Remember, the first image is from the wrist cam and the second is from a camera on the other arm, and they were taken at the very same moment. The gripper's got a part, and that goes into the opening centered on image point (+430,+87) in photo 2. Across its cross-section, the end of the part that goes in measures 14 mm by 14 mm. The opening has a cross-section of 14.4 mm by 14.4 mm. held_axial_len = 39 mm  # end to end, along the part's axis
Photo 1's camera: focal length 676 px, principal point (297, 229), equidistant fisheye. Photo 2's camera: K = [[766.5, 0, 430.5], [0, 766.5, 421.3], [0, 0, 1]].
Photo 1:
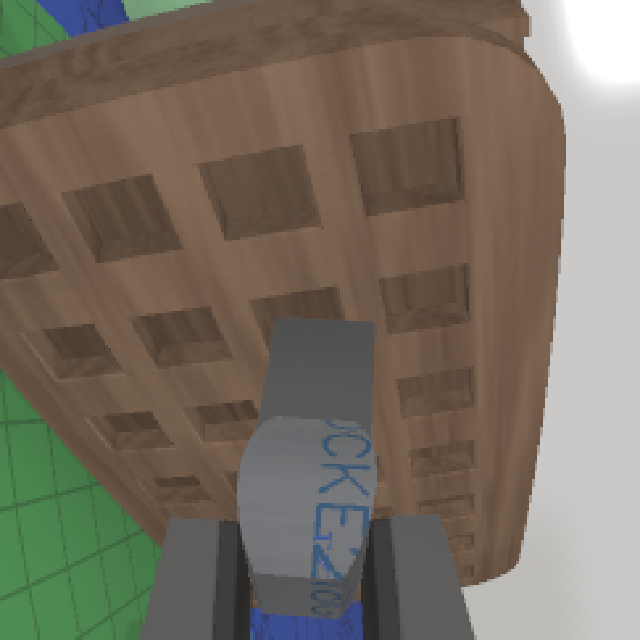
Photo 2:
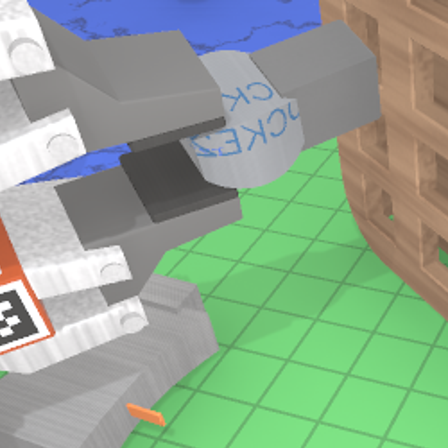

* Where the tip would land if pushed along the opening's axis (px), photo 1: (321, 292)

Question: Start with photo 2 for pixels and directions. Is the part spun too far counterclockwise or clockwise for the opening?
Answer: Clockwise

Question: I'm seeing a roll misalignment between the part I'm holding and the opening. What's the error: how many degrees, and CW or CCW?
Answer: 11.1° CW
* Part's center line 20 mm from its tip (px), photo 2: (273, 104)

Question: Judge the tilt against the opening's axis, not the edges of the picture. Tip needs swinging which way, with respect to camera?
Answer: Away from the camera.
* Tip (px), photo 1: (324, 350)
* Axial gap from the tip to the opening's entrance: 12 mm
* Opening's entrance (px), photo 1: (300, 324)
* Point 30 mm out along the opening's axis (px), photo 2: (302, 131)
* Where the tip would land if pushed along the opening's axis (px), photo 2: (411, 53)

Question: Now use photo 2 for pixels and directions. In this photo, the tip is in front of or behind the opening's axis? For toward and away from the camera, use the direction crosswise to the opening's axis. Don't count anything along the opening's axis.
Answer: Behind

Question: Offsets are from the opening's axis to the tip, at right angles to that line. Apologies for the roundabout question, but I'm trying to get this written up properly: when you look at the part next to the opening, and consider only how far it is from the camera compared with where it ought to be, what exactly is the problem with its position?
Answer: It's too far from the camera

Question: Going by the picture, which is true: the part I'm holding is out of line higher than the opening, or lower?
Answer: higher
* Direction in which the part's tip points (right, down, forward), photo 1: [0.10, -0.62, 0.78]
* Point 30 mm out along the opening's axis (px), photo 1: (304, 483)
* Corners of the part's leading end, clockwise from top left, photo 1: (278, 316), (372, 321), (367, 380), (281, 375)
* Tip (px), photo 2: (362, 68)
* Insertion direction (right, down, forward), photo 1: [-0.01, -0.65, 0.76]
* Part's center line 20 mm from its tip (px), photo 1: (313, 465)

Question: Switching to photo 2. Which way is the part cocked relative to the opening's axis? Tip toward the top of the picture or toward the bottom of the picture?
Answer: Up
